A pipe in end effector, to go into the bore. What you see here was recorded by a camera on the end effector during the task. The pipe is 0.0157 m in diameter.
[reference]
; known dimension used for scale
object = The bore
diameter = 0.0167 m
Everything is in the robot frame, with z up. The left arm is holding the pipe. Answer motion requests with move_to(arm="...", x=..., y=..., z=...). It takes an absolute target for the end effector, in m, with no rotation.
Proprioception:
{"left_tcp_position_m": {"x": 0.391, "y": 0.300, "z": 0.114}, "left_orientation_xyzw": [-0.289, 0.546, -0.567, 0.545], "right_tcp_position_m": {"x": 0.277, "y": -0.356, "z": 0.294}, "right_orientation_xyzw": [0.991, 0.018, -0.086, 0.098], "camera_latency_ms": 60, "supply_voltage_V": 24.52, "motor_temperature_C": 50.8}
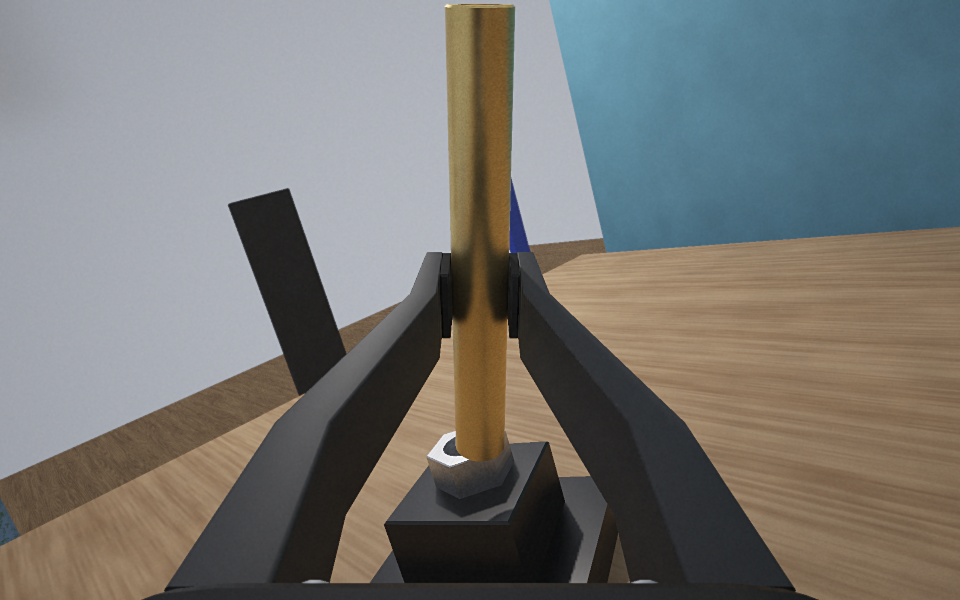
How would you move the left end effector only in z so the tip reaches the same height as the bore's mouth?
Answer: move_to(arm="left", x=0.391, y=0.300, z=0.108)

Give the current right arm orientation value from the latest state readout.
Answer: [0.991, 0.018, -0.086, 0.098]
